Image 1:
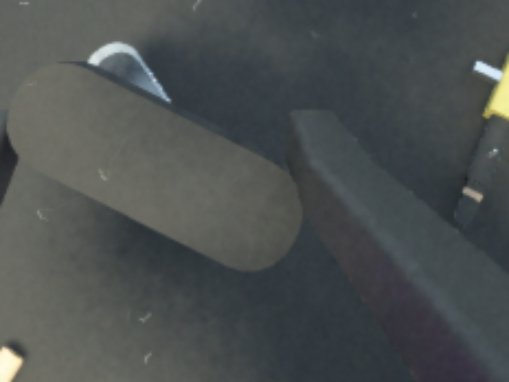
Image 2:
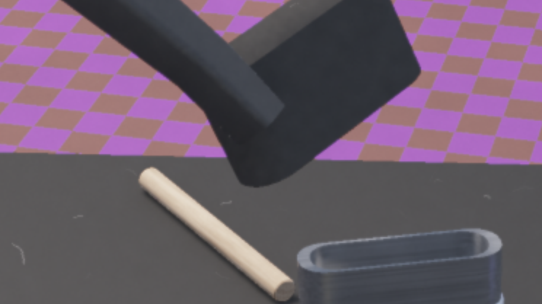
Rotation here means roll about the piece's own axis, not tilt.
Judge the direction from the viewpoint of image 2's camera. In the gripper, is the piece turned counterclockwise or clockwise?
Clockwise

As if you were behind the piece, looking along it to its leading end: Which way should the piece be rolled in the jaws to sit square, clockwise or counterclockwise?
Counterclockwise
